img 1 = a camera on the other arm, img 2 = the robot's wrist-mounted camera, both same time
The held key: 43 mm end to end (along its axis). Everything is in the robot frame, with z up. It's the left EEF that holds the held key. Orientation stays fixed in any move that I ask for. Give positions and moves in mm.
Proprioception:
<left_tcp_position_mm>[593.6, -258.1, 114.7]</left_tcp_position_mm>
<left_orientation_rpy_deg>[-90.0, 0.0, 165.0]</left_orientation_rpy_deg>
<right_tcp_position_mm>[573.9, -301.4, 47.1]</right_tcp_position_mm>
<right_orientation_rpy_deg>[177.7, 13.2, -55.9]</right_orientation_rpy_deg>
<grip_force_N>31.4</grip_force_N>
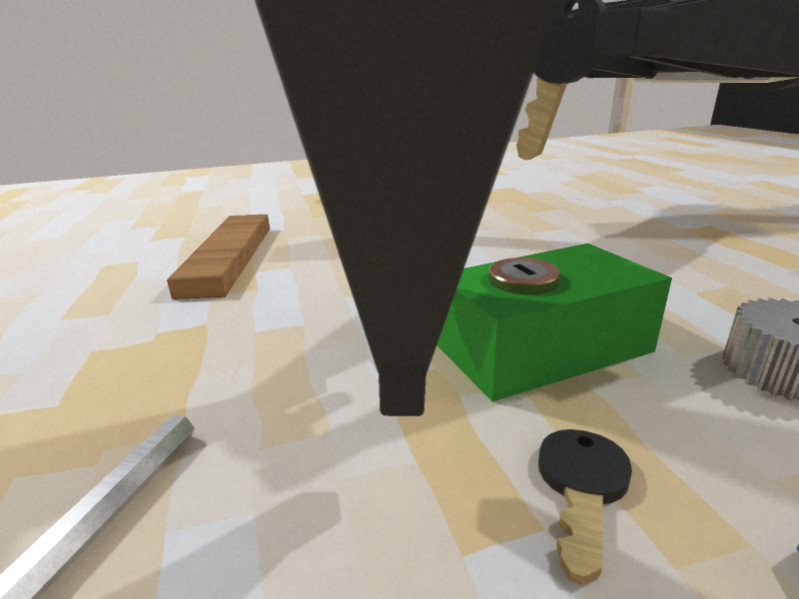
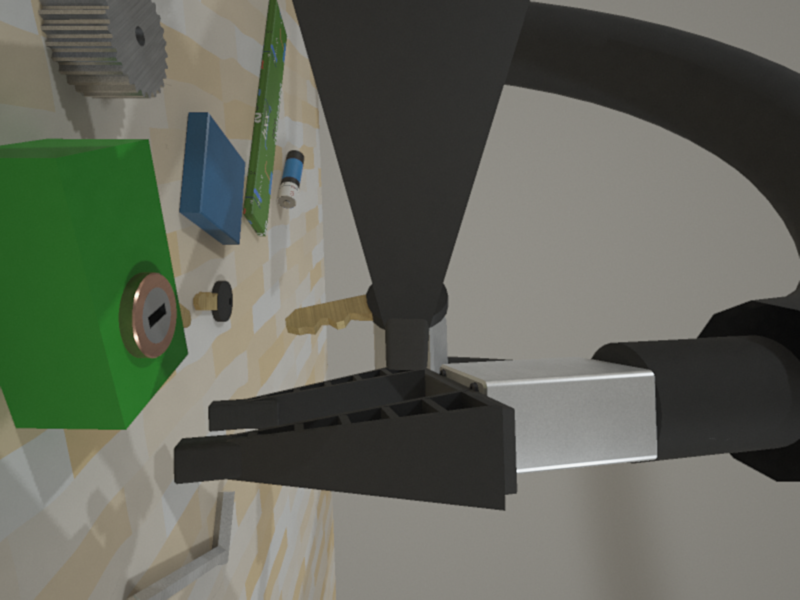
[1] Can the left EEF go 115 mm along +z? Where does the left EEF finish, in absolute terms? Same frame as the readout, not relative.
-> [593.6, -258.1, 229.7]
